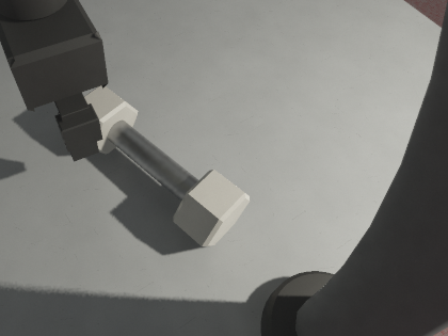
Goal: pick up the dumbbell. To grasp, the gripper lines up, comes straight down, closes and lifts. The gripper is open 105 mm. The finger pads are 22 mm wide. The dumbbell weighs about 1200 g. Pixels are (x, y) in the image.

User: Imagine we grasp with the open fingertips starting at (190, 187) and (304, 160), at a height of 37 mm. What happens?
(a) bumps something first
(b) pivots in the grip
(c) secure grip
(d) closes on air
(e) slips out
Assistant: a
